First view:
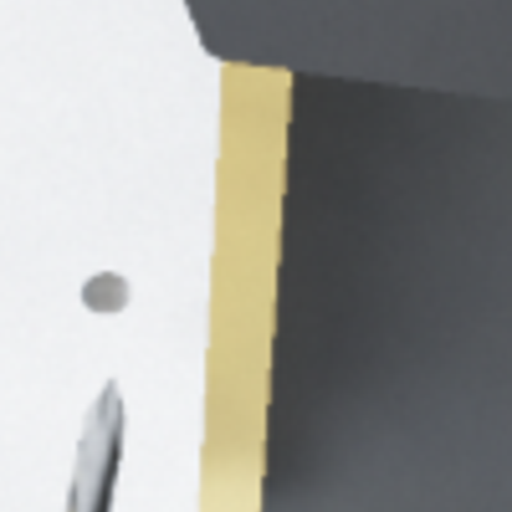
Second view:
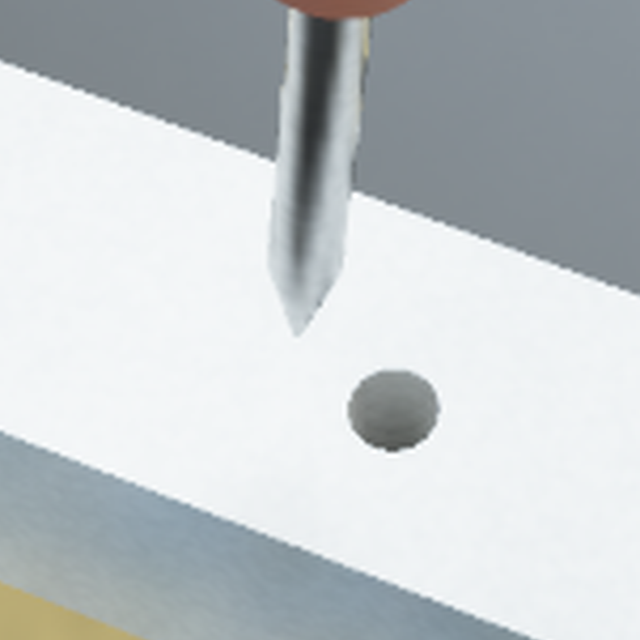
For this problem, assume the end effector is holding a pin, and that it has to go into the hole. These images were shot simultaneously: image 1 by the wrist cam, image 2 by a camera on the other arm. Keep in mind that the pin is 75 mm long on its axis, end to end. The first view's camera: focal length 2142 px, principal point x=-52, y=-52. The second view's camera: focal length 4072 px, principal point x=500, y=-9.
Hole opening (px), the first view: x=106, y=293
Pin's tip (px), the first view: x=113, y=378
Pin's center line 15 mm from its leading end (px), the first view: x=89, y=502
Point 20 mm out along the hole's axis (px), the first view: x=123, y=463
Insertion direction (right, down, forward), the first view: [0.01, -0.48, 0.88]
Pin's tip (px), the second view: x=297, y=333
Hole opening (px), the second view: x=393, y=409
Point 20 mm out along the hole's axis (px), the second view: x=381, y=199
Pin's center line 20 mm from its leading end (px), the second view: x=326, y=55
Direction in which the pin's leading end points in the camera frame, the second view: [-0.10, 0.66, 0.74]
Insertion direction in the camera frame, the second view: [0.00, 0.55, 0.84]
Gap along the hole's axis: 4.9 mm
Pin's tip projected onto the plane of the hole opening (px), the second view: x=302, y=381
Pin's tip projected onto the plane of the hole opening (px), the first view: x=109, y=339
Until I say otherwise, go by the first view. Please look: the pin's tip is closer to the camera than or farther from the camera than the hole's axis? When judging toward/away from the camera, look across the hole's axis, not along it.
Farther
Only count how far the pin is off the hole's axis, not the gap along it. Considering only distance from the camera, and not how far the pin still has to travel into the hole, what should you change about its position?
Move it closer to the camera
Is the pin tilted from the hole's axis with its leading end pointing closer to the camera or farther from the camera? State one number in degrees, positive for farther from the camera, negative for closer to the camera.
3.3
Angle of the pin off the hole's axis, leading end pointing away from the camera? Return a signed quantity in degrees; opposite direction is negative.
3.3
